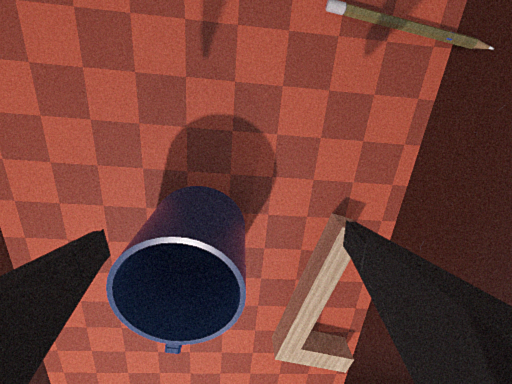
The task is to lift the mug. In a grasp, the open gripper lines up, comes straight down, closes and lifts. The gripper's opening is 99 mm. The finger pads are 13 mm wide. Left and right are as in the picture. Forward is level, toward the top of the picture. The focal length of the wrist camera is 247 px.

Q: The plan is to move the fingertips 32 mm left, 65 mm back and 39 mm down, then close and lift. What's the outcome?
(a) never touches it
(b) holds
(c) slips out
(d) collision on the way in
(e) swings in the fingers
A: b

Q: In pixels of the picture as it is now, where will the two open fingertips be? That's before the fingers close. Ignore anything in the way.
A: (109, 296) and (261, 289)

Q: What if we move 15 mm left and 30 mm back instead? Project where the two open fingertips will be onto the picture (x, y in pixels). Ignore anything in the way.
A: (88, 300) and (304, 290)

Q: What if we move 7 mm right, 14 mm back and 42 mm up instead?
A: (65, 367) and (415, 347)

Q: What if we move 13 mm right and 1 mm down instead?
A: (139, 240) and (372, 231)

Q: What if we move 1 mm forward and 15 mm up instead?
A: (85, 262) and (359, 251)

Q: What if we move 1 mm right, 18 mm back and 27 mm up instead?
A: (82, 331) and (369, 316)

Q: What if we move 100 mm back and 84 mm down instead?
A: (181, 287) and (293, 282)

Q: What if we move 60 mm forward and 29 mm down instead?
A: (111, 87) and (336, 84)

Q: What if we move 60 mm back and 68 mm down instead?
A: (170, 261) and (300, 255)
